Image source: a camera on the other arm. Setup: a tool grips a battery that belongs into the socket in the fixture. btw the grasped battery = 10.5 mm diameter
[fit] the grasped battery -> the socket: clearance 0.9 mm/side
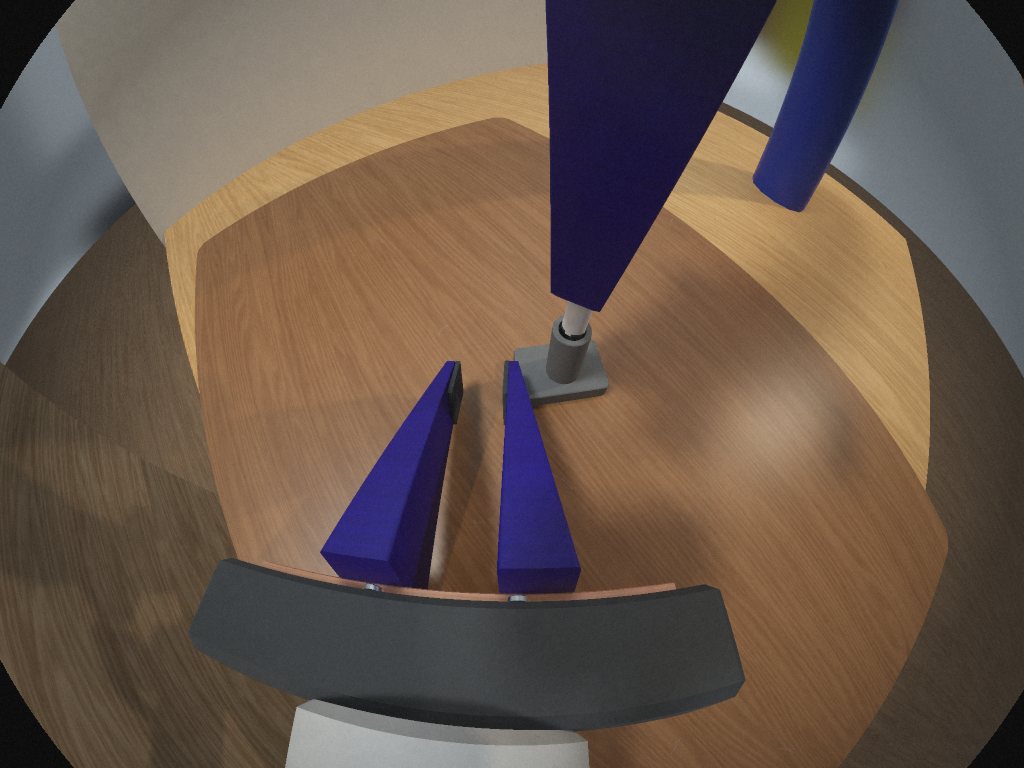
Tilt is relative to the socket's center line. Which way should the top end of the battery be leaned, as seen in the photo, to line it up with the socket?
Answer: Left
